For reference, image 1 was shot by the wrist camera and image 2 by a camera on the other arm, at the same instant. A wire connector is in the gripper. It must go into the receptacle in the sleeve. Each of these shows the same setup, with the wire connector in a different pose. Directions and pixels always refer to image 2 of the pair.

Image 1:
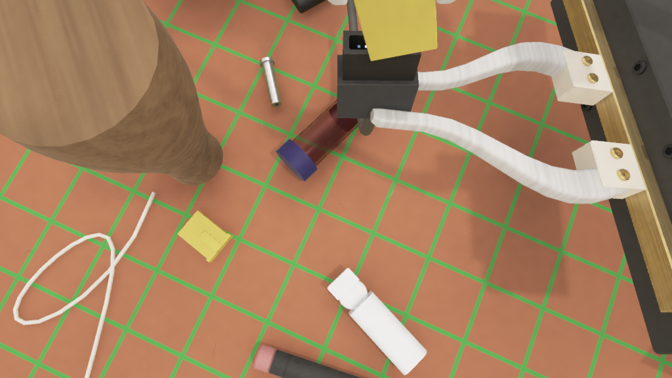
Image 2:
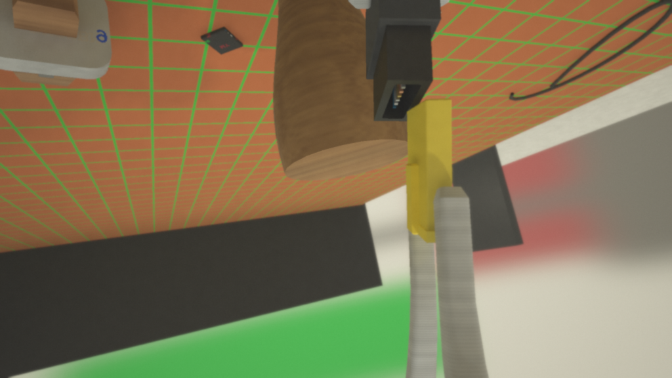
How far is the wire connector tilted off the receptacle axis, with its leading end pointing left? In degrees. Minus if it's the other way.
-1
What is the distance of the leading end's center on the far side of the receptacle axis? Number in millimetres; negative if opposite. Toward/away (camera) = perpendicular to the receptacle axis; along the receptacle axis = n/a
-4
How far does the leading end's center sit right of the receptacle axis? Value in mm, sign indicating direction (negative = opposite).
+5
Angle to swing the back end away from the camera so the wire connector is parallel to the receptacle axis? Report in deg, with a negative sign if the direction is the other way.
-15
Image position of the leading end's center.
(426, 105)

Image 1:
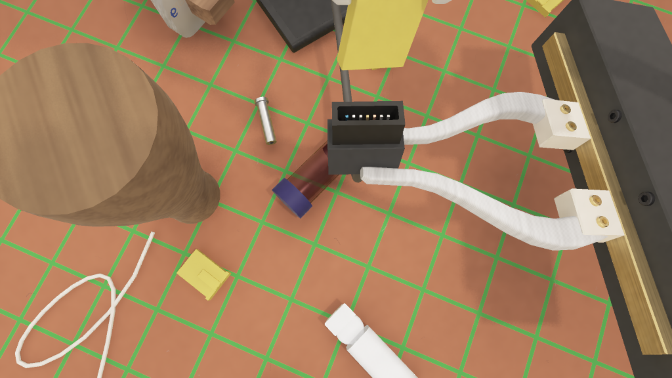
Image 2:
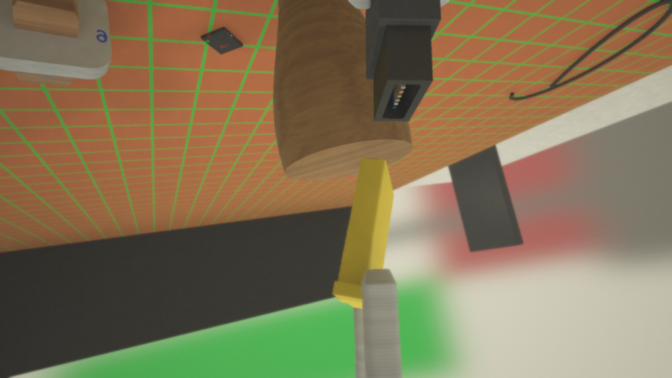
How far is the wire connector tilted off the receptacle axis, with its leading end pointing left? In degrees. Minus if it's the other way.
-9
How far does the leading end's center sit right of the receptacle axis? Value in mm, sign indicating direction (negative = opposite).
-4
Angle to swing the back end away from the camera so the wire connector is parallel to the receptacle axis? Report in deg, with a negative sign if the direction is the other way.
+12
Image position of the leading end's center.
(379, 177)

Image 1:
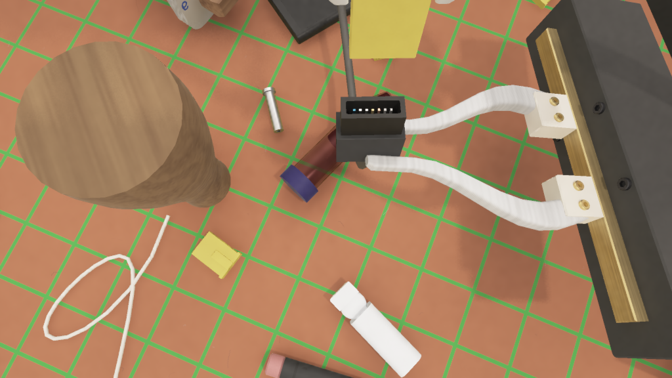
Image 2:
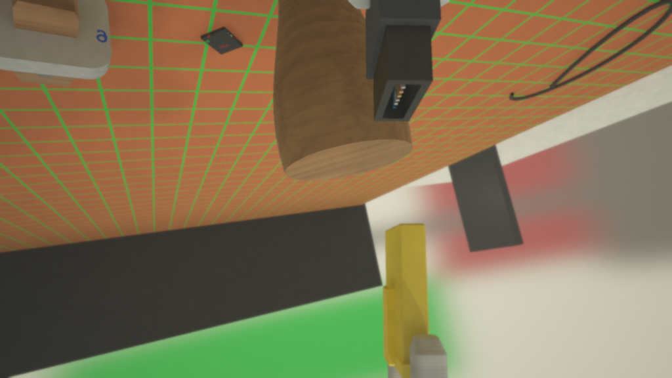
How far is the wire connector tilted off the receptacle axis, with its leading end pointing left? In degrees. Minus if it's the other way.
0
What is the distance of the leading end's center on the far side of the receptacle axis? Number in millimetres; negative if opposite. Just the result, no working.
0
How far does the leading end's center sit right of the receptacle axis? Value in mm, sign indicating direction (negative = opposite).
0
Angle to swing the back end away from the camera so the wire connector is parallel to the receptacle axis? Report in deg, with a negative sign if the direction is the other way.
0
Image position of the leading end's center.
(402, 227)

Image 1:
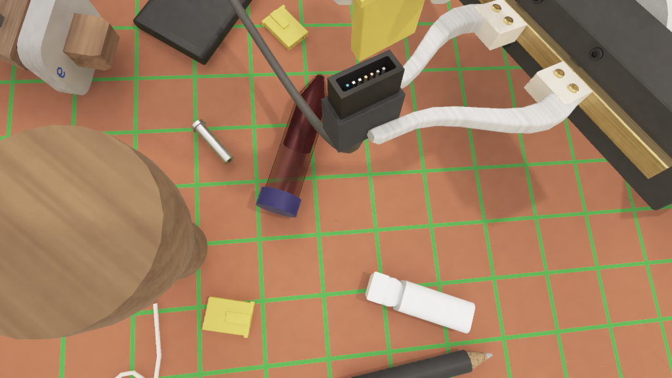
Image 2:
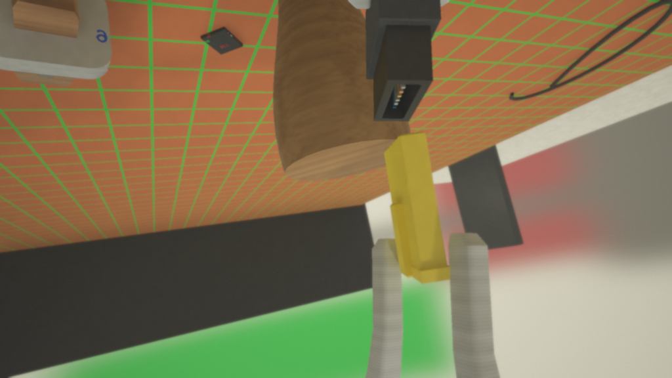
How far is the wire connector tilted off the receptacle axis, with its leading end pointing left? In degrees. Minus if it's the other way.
+8
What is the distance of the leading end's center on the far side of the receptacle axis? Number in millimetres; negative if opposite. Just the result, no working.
-5
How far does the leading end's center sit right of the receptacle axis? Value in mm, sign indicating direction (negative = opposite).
0
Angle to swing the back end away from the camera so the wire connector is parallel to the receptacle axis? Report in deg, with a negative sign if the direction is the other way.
-8
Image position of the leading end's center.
(402, 142)

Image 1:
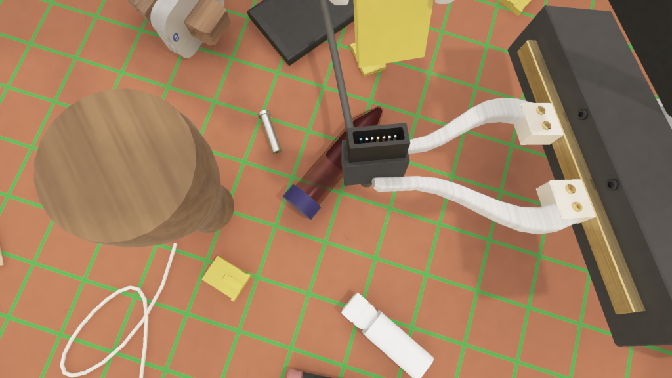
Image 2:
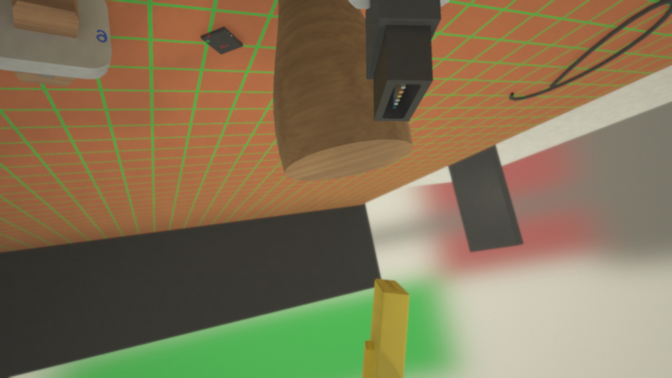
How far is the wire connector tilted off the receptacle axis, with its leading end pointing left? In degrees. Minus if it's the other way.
-6
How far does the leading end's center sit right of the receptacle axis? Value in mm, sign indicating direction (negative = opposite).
-3
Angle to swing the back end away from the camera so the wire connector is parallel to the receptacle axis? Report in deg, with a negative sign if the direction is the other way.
-3
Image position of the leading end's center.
(390, 284)
